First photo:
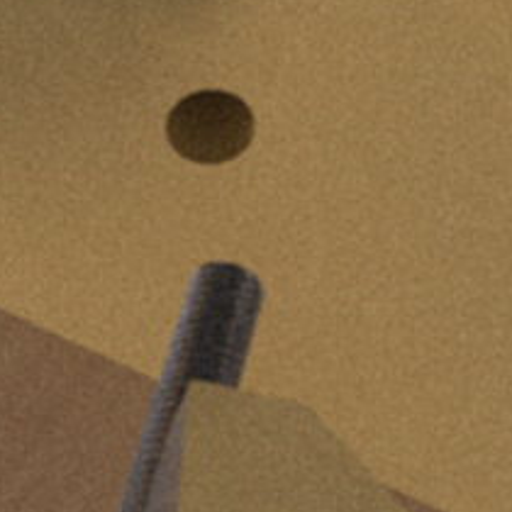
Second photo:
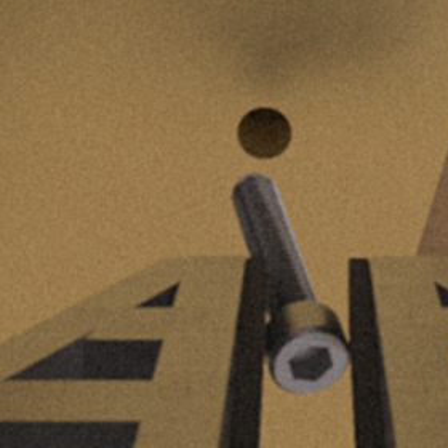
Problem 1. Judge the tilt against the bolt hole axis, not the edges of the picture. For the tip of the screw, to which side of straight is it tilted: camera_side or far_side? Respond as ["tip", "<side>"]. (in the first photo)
["tip", "camera_side"]

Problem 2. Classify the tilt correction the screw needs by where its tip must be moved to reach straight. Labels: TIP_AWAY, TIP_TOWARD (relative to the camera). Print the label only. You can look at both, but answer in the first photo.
TIP_AWAY

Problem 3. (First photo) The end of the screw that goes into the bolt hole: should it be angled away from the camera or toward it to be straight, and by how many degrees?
Away from the camera, 8°

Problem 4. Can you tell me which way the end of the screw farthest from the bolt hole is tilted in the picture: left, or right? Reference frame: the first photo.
Left
